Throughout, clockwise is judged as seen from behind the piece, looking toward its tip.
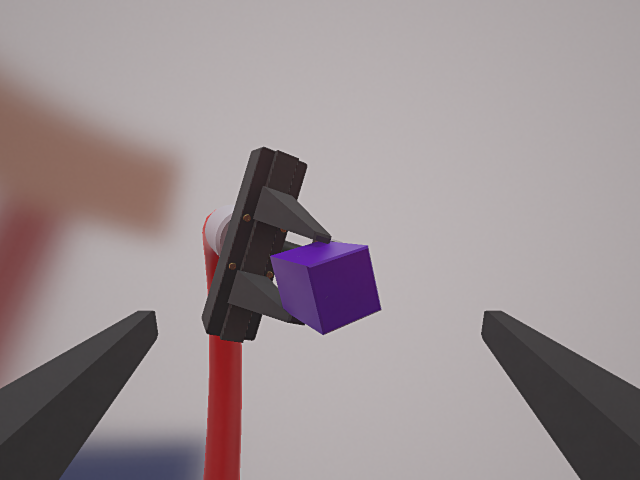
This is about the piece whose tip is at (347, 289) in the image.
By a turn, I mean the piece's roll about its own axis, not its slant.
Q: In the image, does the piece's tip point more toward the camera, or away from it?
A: toward
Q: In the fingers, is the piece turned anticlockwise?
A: no
